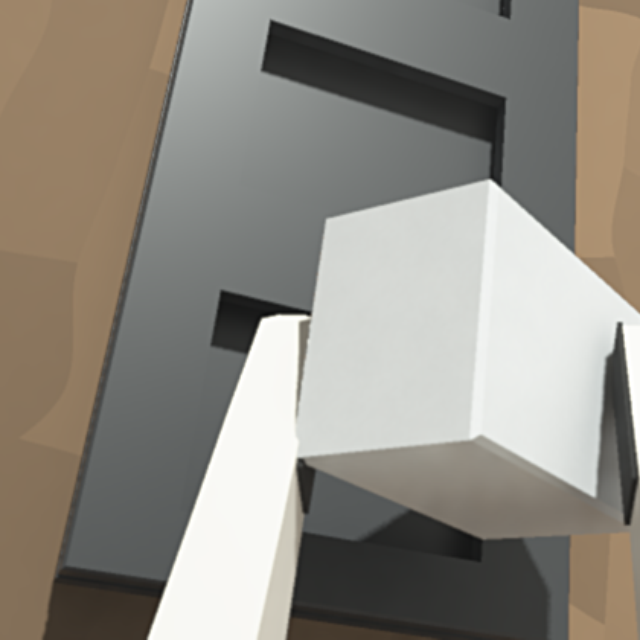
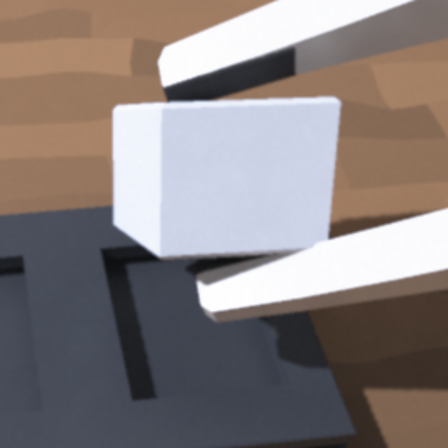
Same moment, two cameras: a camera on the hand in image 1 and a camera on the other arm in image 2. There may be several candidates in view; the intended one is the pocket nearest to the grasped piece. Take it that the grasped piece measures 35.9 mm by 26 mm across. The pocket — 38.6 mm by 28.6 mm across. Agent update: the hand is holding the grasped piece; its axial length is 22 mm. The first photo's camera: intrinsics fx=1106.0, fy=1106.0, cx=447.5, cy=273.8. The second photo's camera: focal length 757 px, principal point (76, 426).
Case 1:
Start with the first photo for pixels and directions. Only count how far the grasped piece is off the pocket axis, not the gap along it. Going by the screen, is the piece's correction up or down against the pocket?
The correction is up on the screen.

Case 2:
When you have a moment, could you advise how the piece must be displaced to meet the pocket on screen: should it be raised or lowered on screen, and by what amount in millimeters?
Raised, 1 mm

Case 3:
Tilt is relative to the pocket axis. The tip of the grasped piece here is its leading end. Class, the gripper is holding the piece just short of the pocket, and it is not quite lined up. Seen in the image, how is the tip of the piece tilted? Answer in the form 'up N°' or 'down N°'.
up 5°

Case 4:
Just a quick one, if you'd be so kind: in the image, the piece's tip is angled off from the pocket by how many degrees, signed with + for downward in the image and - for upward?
-5°

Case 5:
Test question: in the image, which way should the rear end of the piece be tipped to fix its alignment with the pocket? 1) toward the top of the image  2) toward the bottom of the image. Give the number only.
1

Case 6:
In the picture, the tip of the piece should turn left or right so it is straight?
right

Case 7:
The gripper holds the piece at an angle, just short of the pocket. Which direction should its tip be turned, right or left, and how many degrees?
Right, 33 degrees
